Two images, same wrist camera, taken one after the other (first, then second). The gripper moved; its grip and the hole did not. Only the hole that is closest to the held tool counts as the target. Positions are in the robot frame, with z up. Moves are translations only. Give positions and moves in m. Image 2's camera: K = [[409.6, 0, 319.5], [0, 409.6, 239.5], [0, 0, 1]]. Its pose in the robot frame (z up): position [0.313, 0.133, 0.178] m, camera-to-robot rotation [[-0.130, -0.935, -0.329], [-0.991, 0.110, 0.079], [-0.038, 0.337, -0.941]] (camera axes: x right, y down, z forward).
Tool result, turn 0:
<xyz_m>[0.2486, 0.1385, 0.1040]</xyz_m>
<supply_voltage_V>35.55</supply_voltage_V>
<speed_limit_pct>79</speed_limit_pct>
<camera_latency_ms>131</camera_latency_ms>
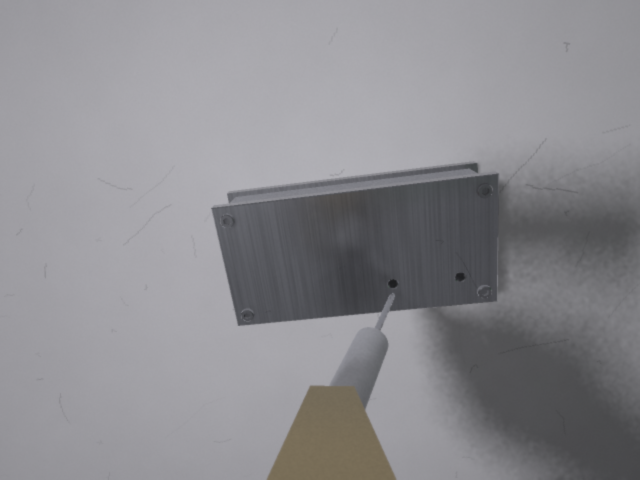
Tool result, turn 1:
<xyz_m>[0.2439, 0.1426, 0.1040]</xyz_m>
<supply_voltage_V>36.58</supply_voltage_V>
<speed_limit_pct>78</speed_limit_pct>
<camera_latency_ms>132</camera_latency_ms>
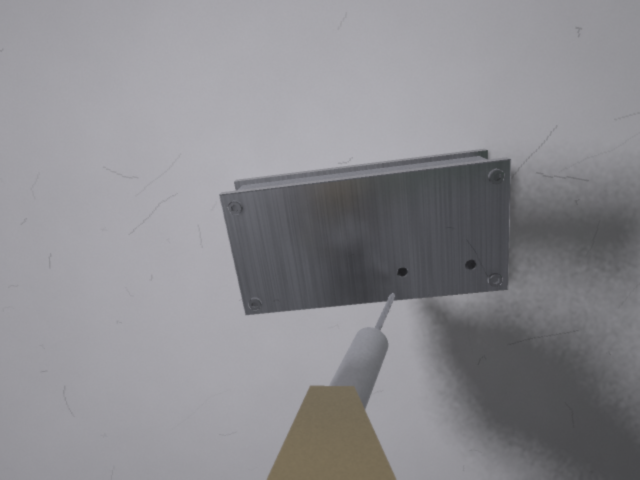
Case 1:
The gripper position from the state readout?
[0.2439, 0.1426, 0.1040]
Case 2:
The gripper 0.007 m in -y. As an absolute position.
[0.2439, 0.1356, 0.1040]
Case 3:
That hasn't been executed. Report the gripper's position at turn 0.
[0.2486, 0.1385, 0.1040]
